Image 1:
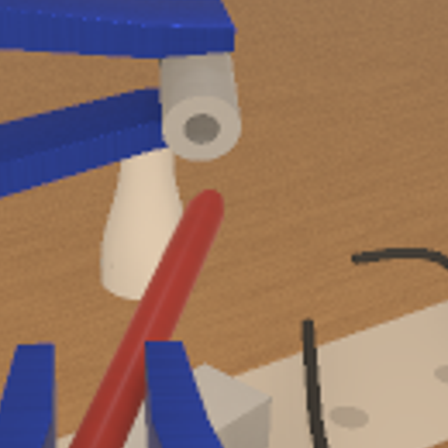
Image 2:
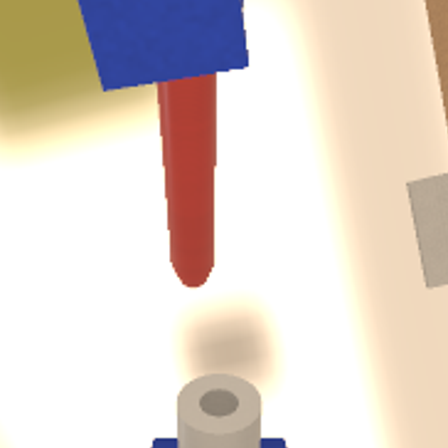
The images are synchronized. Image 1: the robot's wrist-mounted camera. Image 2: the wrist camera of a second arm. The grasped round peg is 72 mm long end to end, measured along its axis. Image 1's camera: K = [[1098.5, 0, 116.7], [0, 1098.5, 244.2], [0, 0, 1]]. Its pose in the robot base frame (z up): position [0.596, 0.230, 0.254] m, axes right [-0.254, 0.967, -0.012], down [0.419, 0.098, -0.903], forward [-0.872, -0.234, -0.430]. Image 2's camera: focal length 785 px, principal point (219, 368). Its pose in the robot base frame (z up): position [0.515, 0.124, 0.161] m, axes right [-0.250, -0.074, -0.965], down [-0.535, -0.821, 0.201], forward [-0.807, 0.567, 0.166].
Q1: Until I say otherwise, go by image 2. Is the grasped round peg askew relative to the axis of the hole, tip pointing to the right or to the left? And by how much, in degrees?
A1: 0 deg

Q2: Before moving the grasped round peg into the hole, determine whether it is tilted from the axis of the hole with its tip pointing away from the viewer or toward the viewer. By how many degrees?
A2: 19 deg away

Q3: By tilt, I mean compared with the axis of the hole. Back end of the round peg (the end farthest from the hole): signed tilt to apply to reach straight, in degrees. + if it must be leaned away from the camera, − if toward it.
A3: 19°

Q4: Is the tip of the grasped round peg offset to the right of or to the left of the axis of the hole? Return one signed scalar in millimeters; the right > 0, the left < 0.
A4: -3.8

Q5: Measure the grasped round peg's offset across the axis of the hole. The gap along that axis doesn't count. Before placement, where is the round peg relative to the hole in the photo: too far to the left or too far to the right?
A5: It's too far to the left.

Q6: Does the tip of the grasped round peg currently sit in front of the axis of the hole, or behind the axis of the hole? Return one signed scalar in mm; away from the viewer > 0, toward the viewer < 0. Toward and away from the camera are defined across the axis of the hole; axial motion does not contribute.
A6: 0.0
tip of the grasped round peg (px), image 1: (211, 199)
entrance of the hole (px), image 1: (201, 129)
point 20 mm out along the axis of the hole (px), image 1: (208, 195)
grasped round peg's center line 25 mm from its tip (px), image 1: (165, 298)
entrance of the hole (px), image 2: (219, 402)
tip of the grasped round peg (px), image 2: (193, 276)
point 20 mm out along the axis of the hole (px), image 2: (219, 308)
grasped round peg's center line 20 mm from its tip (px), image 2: (190, 181)
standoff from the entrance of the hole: 26.0 mm
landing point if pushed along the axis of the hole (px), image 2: (196, 402)
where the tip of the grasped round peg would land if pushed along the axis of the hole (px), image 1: (202, 112)

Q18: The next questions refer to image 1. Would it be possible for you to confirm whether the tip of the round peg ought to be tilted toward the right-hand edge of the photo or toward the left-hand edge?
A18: It ought to be tilted toward the left-hand edge.

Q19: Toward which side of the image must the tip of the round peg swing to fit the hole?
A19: Left
